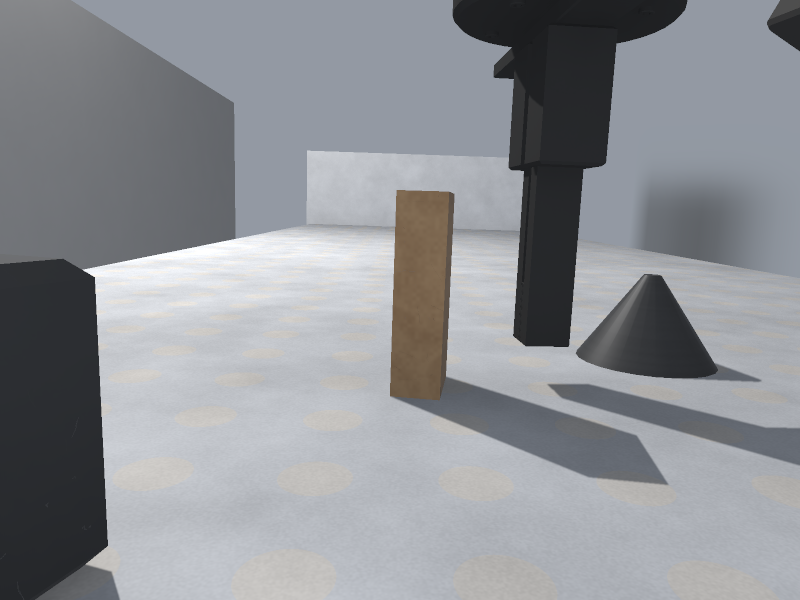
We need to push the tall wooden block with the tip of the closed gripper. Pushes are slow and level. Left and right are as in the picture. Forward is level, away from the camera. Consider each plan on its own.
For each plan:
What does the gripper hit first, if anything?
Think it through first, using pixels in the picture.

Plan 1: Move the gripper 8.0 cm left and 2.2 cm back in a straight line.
Path of the gripper's tip: (540, 341) to (312, 349)
Height above the table: 1.5 cm to 1.5 cm
After 2.5 cm, a finger hits the tall wooden block at (452, 193).
Answer: The tall wooden block

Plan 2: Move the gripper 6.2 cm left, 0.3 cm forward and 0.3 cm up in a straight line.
Path of the gripper's tip: (540, 341) to (372, 327)
Height above the table: 1.5 cm to 1.7 cm
After 2.5 cm, a finger hits the tall wooden block at (453, 193).
Answer: The tall wooden block
